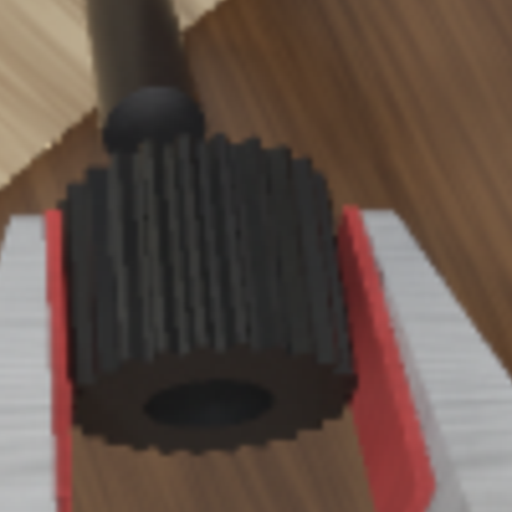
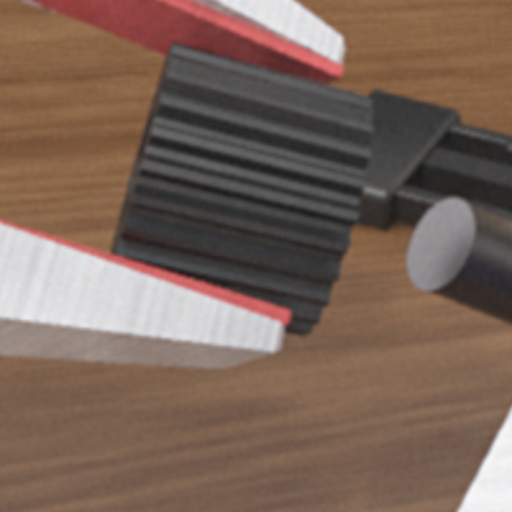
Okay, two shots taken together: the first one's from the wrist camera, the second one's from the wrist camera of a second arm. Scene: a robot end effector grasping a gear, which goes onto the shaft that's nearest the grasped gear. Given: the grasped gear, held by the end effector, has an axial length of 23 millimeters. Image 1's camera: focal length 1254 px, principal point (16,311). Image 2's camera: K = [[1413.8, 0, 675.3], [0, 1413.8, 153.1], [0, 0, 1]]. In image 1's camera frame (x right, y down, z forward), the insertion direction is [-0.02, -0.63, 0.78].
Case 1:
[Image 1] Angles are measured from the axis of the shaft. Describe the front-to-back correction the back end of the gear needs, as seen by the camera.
Leaning toward the camera

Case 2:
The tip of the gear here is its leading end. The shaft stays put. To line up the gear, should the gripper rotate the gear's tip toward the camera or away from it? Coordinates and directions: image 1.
Rotate the tip 24° away from the camera.

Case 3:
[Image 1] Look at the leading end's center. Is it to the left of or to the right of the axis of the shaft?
right

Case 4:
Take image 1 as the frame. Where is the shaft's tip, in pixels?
(154,133)

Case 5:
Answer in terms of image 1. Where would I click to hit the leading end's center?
(191,210)

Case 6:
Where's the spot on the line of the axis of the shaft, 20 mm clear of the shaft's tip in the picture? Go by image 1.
(173,228)

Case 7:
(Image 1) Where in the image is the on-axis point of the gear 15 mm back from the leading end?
(202,332)

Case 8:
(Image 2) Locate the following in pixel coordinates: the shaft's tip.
(440,243)

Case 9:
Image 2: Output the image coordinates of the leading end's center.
(335,215)

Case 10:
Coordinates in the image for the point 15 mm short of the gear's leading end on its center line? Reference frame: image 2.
(209,184)

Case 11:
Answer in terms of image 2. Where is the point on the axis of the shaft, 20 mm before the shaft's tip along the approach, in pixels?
(317,190)

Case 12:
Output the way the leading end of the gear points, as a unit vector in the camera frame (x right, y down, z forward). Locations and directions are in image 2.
[0.89, 0.26, 0.37]

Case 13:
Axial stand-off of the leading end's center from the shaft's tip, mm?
17 mm

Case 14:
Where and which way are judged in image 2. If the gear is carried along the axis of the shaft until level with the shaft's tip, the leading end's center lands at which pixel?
(440,259)

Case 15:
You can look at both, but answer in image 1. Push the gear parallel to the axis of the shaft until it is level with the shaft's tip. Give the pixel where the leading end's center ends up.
(173,130)

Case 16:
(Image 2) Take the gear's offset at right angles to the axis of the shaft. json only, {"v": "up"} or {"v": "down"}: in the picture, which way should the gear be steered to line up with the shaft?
{"v": "up"}

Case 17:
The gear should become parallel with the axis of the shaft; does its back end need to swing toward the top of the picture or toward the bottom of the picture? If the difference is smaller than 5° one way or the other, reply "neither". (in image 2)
up

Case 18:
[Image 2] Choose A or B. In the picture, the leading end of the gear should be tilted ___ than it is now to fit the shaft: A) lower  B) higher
A
